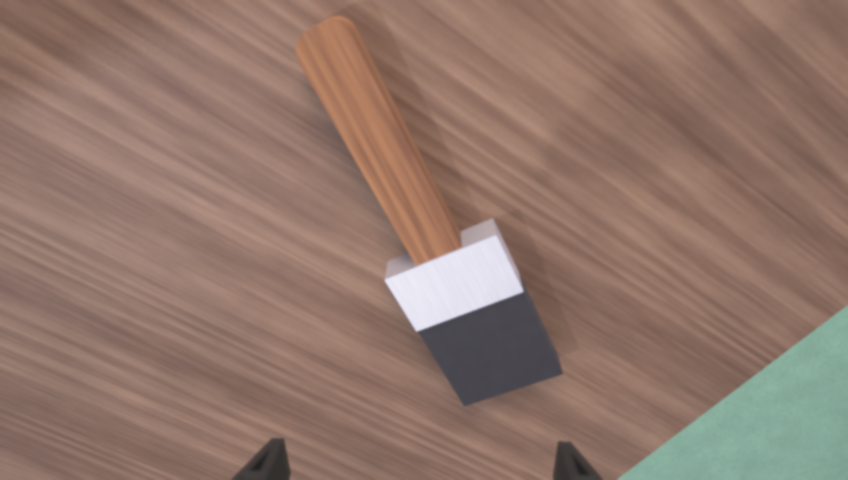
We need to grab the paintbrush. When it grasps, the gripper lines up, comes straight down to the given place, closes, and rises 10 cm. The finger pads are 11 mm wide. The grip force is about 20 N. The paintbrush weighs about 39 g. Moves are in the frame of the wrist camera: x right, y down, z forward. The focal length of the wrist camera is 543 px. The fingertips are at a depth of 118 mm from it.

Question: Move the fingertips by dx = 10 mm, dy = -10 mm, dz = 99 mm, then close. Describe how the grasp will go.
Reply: A finger hits the paintbrush on the way in.

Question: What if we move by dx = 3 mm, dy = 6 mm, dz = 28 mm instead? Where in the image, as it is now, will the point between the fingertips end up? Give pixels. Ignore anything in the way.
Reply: [431, 438]

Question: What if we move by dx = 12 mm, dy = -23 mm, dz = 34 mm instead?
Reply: [463, 325]

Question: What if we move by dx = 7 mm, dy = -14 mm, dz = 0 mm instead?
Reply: [451, 392]

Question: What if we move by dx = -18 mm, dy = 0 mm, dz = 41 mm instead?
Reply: [360, 401]

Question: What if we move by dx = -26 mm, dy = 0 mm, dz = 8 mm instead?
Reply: [306, 443]

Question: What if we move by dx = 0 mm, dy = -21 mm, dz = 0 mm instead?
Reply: [420, 359]

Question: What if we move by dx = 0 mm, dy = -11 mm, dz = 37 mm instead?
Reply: [421, 366]
